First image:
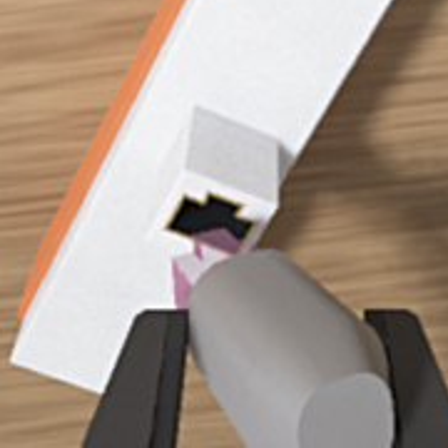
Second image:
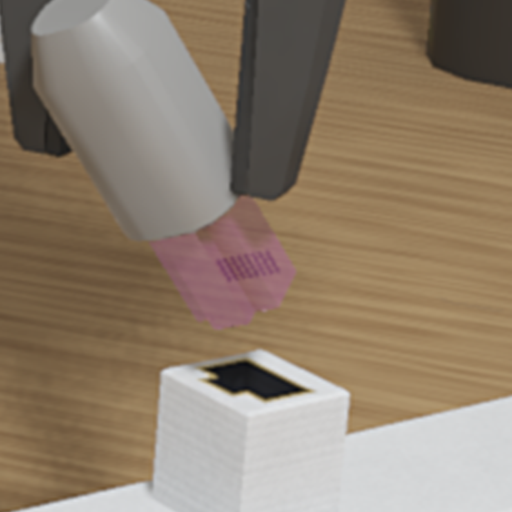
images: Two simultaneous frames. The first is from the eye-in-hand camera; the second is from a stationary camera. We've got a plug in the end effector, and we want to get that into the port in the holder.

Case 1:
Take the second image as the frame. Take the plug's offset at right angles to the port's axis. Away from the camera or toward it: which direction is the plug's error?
Toward the camera.
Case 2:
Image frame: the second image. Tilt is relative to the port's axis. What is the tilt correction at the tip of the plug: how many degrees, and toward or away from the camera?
16° toward the camera
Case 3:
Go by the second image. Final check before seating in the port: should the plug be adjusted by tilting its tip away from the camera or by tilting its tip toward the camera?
It should be adjusted by tilting its tip 16° toward the camera.
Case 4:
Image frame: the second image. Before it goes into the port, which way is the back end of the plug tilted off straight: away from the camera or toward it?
The back end is tilted 16° toward the camera.
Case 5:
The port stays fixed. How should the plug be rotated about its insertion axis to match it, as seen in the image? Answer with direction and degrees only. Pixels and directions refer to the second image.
clockwise 26 degrees
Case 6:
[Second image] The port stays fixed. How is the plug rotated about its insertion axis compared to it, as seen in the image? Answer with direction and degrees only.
counterclockwise 26 degrees
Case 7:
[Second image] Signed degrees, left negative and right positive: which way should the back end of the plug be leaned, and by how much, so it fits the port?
+31°
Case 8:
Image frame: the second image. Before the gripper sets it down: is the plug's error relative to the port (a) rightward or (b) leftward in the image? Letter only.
b
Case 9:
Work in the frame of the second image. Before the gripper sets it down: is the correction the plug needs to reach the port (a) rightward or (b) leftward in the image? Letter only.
a
